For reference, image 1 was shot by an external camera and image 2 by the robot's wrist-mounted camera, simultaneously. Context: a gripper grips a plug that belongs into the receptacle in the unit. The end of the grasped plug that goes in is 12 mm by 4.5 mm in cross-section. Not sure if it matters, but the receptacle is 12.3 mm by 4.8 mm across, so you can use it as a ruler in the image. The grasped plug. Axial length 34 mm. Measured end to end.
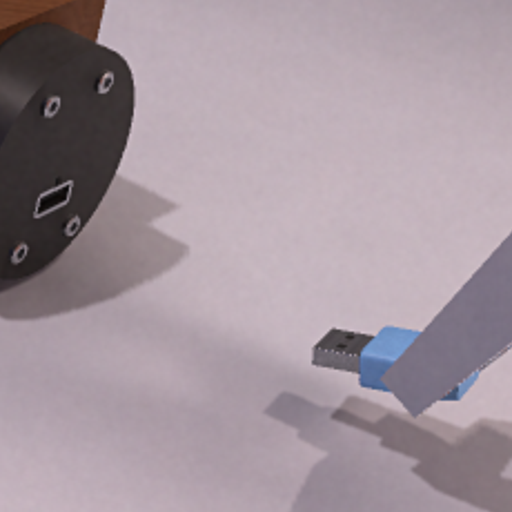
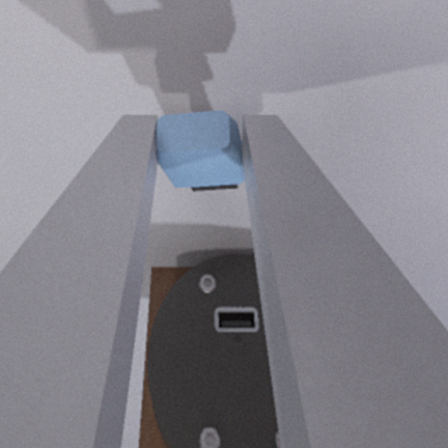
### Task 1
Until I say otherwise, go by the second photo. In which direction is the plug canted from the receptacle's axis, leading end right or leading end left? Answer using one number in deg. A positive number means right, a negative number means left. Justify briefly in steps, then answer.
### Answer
Leading end at (215, 181)
30 mm back along its center line: (196, 138)
If it were straight, that would be at (217, 106)
The difference has a component of 17.7 px left
At about 4.63 px/mm, that's 17.7 / 4.63 = 3.8 mm
Its tail end leans asin(3.8 / 30) = 7° that way, so its leading end points right
Answer: 7
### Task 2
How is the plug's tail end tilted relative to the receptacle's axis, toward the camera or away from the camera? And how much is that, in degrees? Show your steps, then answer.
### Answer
Leading end at (215, 181)
30 mm back along its center line: (196, 138)
If it were straight, that would be at (217, 106)
The difference has a component of 30.7 px toward the camera
At about 3.93 px/mm, that's 30.7 / 3.93 = 7.8 mm
Its tail end leans asin(7.8 / 30) = 15° that way, so its leading end points away from the camera
Answer: 15 deg toward
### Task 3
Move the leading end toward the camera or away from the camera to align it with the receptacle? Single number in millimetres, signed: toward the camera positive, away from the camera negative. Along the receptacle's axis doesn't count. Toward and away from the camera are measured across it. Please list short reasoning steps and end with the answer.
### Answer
The second photo: leading end at (215, 181), receptacle at (236, 319)
The first photo: leading end at (321, 346), receptacle at (53, 199)
Let g be the gap along the axis, d the offset away from the second photo's camera, and s the offset to the right in the second photo
s ≈ -9.1 mm
In the second photo it looks 27.6 mm out along the axis: 0.32 g + 0.95 d + 0.07 s = 27.6
In the first photo it looks 69.9 mm out along the axis: 0.89 g + 0.19 d - 0.41 s = 69.9
Solving: g = 73.3 mm, d = 5.0 mm
Answer: 5.0
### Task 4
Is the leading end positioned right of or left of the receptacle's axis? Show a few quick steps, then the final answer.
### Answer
Leading end at (215, 181), receptacle at (236, 319)
Gap along the axis ≈ 72.9 mm
Pushed straight in, it lands at (211, 297)
Its miss has a component of 27.1 px left
Scale that way ≈ 2.97 px/mm
Offset = 27.1 / 2.97 = 9.1 mm
Answer: left
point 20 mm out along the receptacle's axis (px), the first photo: (120, 234)
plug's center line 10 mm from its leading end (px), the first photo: (363, 354)
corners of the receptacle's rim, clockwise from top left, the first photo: (40, 197), (70, 183), (66, 200), (36, 215)
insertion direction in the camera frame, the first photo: [-0.72, -0.44, 0.53]
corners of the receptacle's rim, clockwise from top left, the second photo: (217, 311), (254, 311), (255, 328), (218, 328)
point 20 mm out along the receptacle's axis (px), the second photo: (239, 294)
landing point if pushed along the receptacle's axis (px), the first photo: (68, 212)
